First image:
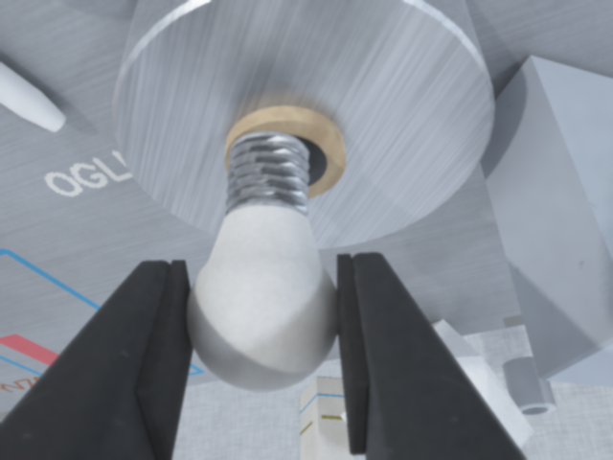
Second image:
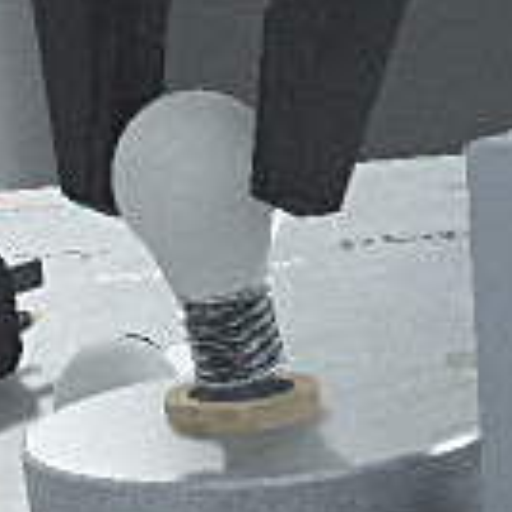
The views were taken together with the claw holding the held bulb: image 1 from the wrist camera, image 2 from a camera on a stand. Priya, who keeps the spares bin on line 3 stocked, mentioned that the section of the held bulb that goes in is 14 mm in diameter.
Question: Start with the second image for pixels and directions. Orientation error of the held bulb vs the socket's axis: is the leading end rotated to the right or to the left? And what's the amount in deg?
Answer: Right, 6 deg
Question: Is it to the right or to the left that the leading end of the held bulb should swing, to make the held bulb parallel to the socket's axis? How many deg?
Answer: Left, 6 deg
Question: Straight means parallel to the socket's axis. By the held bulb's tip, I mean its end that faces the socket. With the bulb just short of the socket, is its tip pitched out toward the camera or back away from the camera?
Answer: Back away from the camera
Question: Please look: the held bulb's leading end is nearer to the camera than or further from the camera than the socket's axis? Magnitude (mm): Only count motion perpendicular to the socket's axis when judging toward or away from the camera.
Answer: Further, 6 mm
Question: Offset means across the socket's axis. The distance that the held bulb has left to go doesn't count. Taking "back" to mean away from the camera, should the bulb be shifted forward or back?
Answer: forward
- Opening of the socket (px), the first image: (285, 164)
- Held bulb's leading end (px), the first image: (269, 151)
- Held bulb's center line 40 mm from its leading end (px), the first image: (261, 387)
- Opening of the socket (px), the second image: (241, 389)
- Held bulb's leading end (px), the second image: (240, 371)
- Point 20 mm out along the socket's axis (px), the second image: (227, 248)
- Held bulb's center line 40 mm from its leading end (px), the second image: (179, 97)
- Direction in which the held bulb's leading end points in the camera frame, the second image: [0.19, 0.85, 0.49]
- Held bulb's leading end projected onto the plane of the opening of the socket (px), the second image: (241, 380)
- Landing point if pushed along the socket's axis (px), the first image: (269, 146)
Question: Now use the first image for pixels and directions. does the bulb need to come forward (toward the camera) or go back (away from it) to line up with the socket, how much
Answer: back, 5 mm
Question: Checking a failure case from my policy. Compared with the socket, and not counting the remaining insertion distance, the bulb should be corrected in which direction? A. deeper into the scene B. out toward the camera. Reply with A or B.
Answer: A
